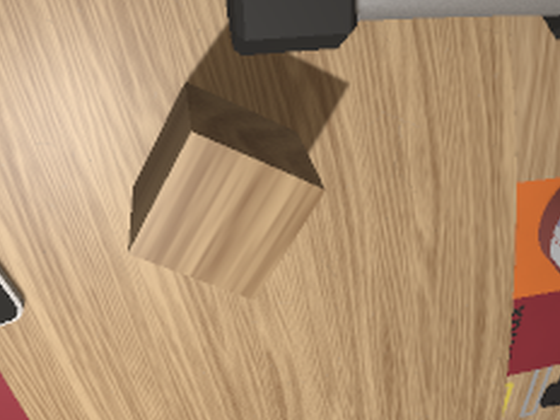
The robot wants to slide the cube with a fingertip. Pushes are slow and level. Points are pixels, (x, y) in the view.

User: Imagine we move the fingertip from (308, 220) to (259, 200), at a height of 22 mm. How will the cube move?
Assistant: It slides along with almost no turn.
